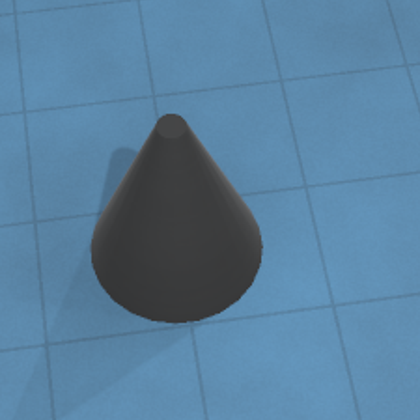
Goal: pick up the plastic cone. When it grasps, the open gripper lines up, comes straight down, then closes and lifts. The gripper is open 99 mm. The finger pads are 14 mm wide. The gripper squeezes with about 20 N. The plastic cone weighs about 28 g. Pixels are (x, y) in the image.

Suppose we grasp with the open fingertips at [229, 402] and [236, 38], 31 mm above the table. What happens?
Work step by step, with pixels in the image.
Way in: clear.
The fingers overlap it by 10 mm from their tips.
They only catch its edge, so the first finger pushes it aside.
Answer: A finger catches its edge, and pushes it aside.
